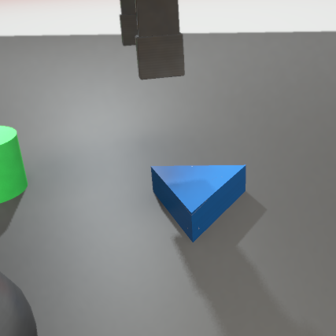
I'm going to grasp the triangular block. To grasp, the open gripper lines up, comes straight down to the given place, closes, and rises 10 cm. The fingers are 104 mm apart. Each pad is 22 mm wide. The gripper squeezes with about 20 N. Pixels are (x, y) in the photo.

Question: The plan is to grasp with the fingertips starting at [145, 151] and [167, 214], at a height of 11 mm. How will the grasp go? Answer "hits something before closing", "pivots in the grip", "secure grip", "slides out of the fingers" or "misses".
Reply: hits something before closing
